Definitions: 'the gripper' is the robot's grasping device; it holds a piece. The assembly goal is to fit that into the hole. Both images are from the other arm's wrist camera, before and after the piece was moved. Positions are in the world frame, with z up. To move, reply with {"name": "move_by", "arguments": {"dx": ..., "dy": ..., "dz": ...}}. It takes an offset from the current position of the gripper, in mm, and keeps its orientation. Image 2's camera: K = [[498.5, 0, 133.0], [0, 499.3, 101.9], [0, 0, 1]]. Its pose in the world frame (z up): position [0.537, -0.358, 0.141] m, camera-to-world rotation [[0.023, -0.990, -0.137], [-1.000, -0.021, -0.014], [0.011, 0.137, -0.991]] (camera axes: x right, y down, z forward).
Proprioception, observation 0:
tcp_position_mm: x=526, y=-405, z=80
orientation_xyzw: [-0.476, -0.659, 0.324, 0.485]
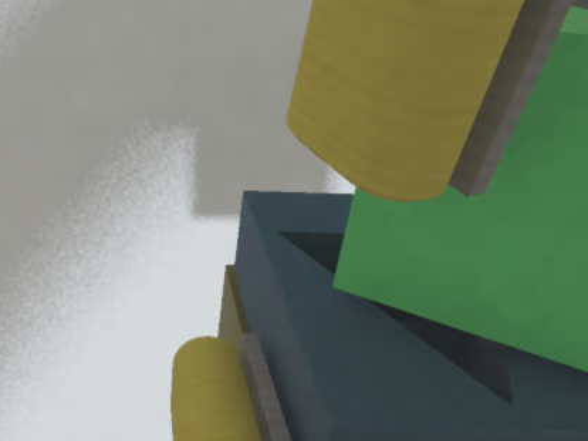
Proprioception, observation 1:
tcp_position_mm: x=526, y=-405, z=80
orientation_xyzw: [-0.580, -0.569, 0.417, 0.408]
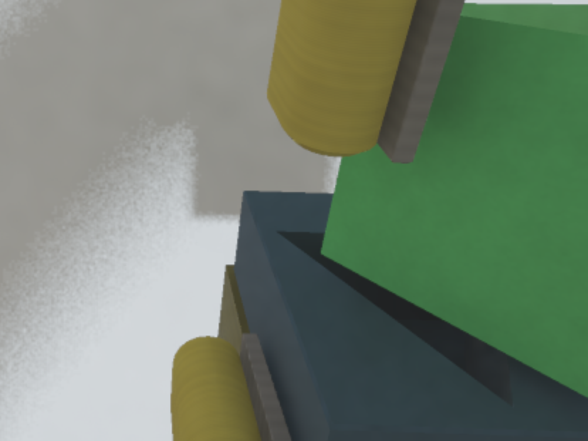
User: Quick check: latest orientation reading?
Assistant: [-0.580, -0.569, 0.417, 0.408]
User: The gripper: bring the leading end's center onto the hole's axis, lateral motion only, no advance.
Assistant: {"name": "move_by", "arguments": {"dx": 1, "dy": 5, "dz": -5}}
